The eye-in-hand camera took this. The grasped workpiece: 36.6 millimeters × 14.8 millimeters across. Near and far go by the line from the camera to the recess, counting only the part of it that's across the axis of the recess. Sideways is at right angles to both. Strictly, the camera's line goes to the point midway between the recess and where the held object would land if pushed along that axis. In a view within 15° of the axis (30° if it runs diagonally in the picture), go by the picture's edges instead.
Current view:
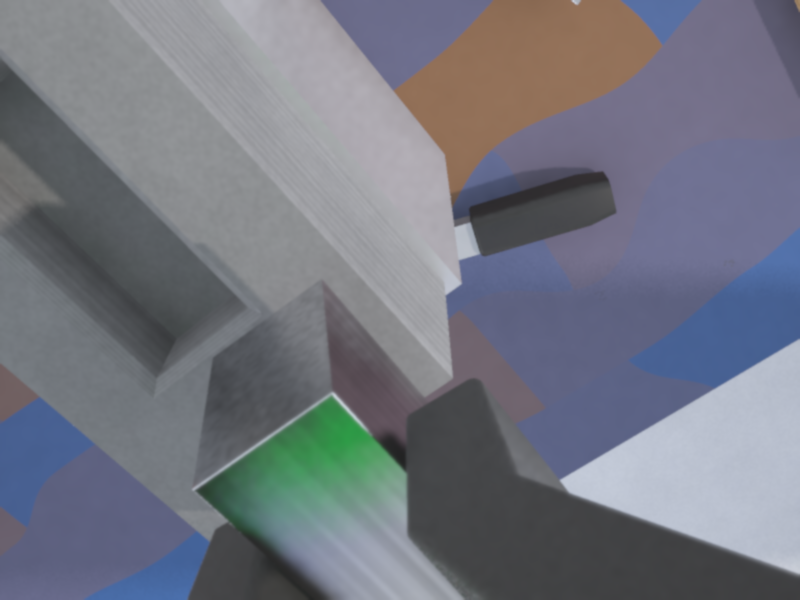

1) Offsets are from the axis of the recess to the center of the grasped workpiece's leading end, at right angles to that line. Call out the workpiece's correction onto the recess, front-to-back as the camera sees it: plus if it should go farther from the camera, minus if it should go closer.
-5.0 mm
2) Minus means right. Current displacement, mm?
-38.2 mm
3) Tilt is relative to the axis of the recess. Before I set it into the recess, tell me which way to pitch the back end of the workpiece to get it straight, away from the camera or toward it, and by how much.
Away from the camera by 4°
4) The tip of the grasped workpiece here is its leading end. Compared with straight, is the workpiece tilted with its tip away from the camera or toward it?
It's tilted with its tip away from the camera.
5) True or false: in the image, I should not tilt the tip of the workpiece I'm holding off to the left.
True
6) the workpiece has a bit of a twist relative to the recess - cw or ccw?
cw
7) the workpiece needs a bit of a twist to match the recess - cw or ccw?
ccw
